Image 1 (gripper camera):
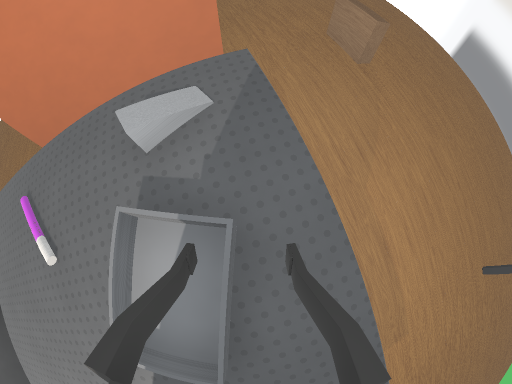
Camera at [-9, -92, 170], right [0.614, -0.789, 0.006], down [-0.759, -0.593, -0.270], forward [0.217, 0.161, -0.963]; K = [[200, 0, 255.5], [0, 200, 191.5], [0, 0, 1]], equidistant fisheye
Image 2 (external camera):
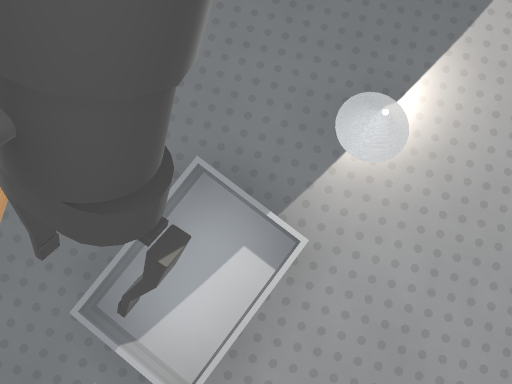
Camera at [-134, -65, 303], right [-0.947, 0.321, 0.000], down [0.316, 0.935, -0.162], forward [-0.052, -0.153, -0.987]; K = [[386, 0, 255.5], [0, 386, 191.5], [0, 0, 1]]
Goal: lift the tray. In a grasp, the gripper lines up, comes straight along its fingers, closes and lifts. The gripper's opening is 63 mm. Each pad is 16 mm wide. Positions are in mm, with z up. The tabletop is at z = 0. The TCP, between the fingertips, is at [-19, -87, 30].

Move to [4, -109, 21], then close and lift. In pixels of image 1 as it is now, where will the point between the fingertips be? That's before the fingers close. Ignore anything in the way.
[283, 246]

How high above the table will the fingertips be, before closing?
21 mm

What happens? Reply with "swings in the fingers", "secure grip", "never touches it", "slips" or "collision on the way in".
collision on the way in
